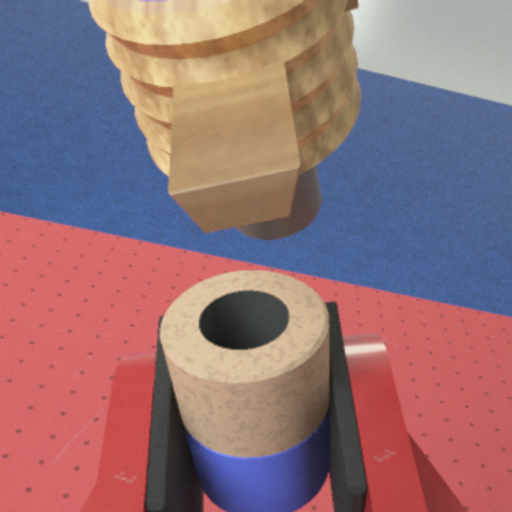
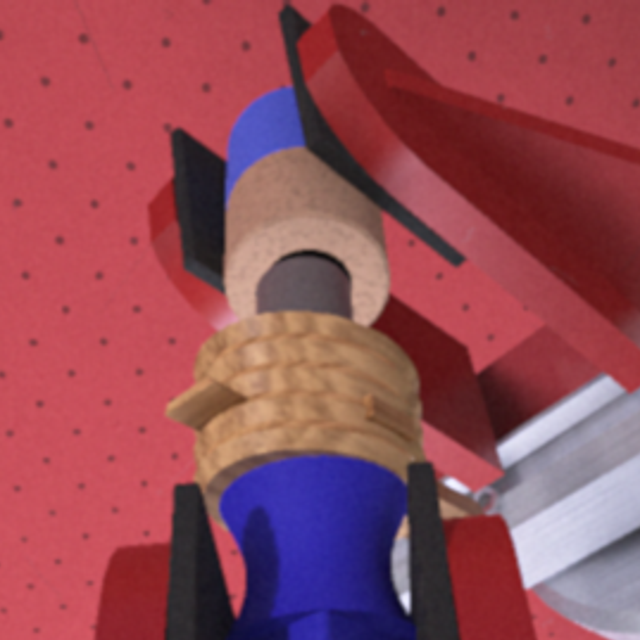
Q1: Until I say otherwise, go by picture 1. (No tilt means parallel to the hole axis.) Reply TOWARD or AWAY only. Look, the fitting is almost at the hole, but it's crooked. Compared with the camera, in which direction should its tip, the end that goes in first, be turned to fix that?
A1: TOWARD

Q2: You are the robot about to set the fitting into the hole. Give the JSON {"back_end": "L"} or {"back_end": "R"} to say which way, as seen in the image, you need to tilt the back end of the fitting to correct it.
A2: {"back_end": "R"}

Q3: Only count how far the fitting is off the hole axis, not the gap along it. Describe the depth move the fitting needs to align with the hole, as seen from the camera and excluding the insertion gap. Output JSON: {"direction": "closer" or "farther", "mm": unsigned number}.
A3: {"direction": "closer", "mm": 4.9}

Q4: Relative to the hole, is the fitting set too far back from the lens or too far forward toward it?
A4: Too far back from the lens, 4.9 mm.

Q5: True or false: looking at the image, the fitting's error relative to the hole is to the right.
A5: True

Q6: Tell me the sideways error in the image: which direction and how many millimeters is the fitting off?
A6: Right, 4.2 mm

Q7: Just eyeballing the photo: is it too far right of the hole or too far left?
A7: It's too far right.
